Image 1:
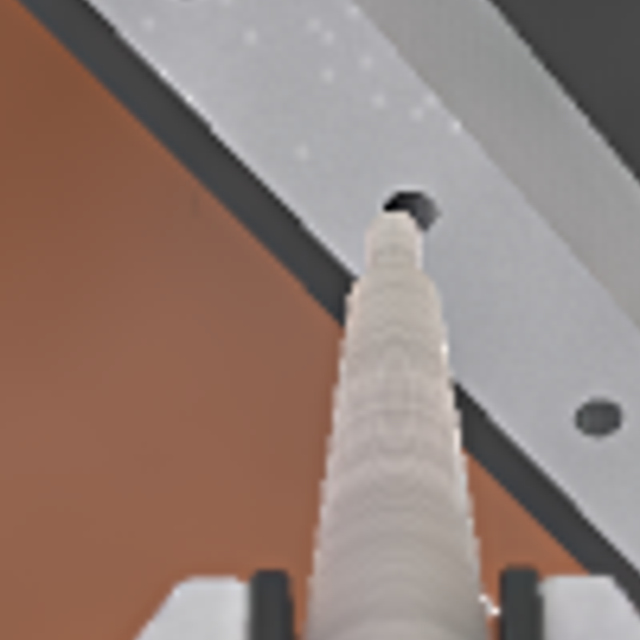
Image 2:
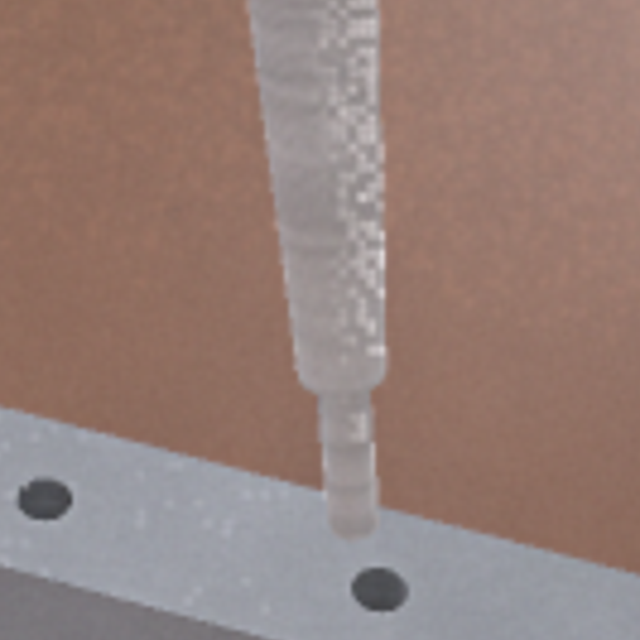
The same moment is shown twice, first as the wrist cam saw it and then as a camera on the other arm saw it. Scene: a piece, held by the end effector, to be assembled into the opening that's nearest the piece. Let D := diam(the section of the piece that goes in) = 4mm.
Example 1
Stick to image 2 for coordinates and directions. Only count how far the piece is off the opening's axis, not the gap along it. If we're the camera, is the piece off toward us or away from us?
away from us

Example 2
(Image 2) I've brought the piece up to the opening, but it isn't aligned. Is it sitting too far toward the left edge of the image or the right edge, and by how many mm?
The left edge, 2.8 mm

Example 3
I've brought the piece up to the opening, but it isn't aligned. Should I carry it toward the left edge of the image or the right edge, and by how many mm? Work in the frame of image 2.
The right edge, 2.8 mm

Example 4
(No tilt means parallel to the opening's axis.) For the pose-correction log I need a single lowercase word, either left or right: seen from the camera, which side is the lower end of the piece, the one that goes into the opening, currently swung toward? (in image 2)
right

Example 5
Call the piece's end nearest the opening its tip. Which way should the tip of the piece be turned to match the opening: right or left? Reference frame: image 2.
Left

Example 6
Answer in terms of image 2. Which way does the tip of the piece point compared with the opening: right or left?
Right

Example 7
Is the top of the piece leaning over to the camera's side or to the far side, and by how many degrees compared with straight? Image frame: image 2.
To the far side, 10 degrees.

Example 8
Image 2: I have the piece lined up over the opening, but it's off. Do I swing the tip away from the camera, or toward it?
Away from the camera.
